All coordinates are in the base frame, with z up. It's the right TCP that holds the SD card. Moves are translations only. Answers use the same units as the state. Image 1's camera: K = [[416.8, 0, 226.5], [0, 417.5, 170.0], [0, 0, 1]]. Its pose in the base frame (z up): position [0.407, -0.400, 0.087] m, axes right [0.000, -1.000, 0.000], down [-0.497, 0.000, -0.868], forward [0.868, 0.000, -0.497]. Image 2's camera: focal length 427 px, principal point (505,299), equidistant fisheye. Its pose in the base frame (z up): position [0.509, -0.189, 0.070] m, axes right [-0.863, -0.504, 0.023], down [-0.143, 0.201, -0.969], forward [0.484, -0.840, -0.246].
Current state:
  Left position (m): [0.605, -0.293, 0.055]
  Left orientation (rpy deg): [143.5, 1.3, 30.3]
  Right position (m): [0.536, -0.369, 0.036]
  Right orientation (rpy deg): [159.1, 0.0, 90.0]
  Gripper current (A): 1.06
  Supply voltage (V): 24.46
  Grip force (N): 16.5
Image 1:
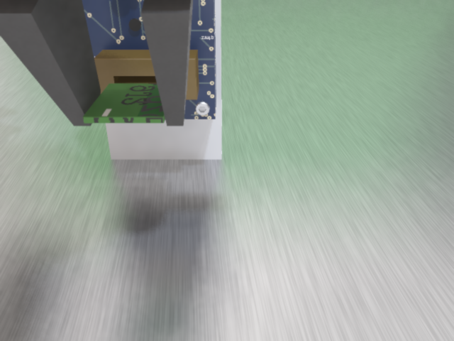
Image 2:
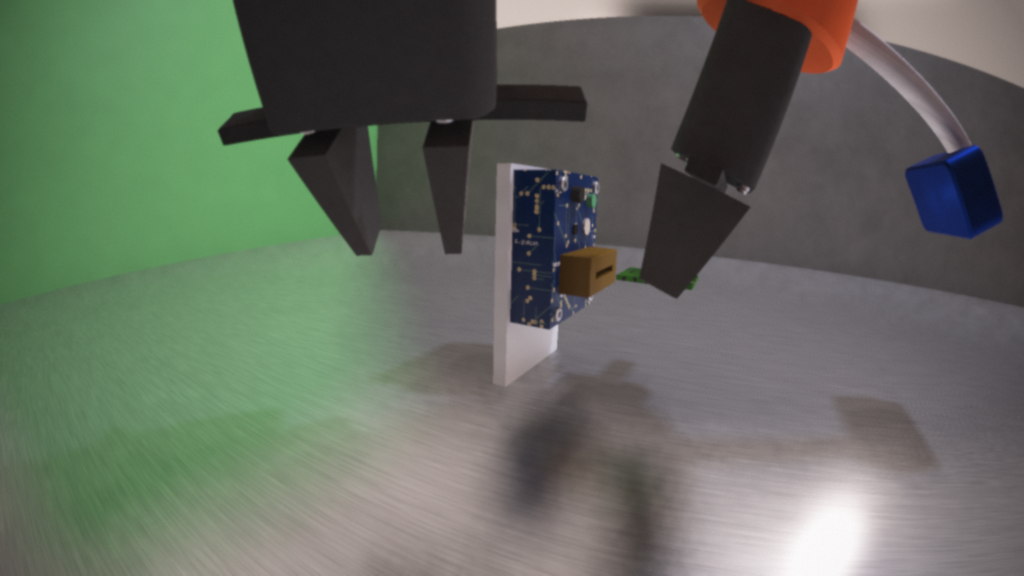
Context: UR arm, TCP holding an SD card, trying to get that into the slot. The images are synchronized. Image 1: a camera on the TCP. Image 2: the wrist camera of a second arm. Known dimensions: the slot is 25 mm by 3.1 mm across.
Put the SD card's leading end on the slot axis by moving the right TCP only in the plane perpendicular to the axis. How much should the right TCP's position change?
[0.000, 0.000, 0.000]
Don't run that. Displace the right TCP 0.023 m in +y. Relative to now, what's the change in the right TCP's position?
[0.000, 0.023, 0.000]
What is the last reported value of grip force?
16.5 N
